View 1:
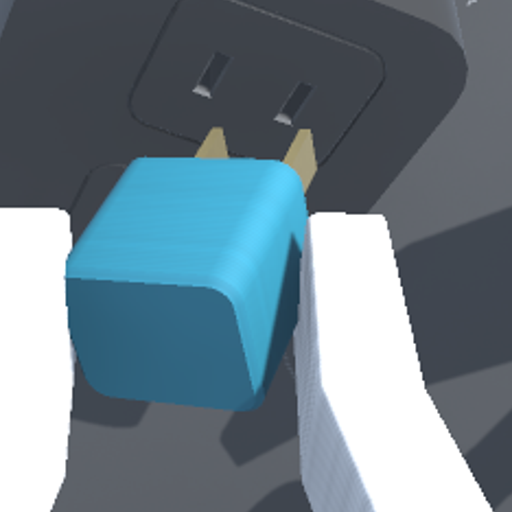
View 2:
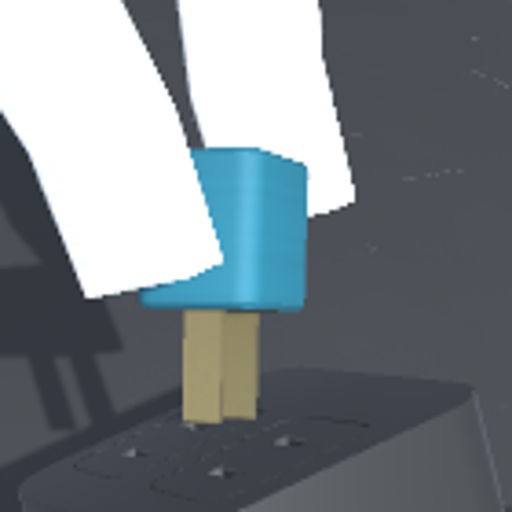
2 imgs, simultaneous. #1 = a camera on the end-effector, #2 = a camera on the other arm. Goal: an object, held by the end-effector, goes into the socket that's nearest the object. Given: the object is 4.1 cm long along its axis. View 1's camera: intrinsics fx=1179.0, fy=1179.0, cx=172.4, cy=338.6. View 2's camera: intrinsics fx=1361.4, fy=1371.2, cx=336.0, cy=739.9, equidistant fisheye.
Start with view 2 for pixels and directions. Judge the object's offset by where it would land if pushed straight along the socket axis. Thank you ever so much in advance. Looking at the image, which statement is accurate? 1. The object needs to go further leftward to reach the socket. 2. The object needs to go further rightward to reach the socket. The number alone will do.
2
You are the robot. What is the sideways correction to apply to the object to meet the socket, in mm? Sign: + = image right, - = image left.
+4 mm
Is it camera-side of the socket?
No.
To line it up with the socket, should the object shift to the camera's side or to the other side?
the camera's side
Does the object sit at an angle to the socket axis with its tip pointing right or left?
Left
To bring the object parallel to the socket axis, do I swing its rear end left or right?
Left
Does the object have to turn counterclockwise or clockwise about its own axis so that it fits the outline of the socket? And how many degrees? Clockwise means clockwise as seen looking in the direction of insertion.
Clockwise, 38°
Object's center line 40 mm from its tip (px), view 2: (226, 166)
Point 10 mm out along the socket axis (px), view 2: (240, 397)
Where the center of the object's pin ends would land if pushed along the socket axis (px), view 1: (263, 112)
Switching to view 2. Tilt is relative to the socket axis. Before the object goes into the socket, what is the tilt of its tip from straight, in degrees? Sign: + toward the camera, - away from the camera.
+10°
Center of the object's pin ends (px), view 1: (265, 146)
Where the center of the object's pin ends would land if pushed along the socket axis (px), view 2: (233, 461)
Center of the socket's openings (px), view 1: (254, 89)
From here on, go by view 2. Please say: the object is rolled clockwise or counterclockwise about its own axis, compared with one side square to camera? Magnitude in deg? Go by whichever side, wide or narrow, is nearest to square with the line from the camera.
Clockwise, 25°
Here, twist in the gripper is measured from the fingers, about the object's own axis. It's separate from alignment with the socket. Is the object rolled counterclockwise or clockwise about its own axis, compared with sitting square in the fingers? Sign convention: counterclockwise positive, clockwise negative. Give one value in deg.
13
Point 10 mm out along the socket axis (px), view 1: (256, 139)
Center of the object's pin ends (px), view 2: (220, 420)
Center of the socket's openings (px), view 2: (258, 456)
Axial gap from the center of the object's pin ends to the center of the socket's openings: 0.7 cm
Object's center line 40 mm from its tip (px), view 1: (160, 337)
